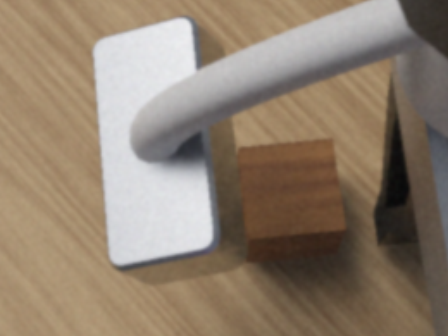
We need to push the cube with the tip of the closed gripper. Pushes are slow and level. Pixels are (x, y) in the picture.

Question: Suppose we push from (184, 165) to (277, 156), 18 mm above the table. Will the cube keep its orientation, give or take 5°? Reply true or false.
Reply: false

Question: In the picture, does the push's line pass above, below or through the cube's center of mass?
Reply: Above it

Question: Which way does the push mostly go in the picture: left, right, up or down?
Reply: right
